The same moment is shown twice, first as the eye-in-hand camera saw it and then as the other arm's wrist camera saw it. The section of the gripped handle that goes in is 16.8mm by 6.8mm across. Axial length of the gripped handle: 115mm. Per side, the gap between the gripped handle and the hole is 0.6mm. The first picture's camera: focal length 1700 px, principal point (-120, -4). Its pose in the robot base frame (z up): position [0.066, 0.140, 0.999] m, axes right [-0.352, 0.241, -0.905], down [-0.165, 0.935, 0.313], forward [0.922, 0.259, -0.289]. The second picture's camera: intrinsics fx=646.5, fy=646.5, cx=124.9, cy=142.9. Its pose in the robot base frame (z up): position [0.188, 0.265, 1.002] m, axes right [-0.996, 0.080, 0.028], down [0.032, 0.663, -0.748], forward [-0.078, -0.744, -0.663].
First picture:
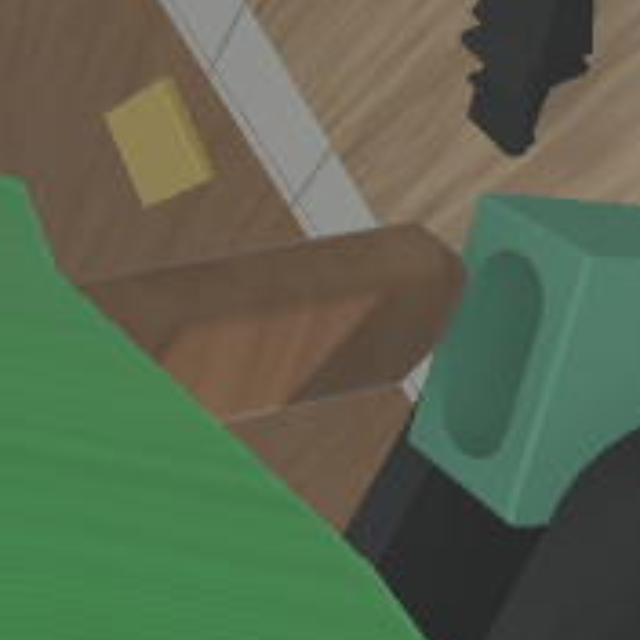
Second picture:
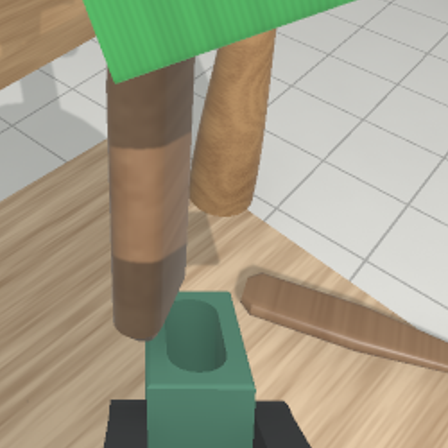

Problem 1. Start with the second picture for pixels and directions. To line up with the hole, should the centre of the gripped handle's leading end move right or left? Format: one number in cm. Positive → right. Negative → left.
0.61
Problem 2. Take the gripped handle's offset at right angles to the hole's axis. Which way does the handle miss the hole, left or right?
left
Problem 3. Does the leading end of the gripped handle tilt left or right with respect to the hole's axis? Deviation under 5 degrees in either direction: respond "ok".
ok
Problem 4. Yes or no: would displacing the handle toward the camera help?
Yes
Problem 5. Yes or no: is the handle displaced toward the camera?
No
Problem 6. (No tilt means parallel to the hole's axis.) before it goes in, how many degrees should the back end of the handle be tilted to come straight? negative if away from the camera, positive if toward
-13°
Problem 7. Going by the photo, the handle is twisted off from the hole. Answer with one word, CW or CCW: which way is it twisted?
CW
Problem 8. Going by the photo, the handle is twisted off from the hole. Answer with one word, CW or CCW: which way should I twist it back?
CCW
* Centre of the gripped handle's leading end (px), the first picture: (440, 297)
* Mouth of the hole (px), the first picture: (491, 354)
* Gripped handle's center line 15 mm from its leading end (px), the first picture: (286, 327)
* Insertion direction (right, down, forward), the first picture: [0.92, 0.11, 0.37]
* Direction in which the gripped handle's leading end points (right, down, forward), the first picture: [0.94, -0.11, 0.31]
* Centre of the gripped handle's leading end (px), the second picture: (150, 315)
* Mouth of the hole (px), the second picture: (193, 332)
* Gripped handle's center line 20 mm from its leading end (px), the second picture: (151, 201)
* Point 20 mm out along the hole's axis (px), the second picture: (197, 199)
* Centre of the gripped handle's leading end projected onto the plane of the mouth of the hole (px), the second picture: (150, 323)
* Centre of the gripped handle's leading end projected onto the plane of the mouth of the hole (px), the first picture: (451, 297)
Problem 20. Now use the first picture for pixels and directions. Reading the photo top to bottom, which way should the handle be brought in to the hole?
Toward the bottom
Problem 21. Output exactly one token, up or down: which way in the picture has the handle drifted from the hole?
up
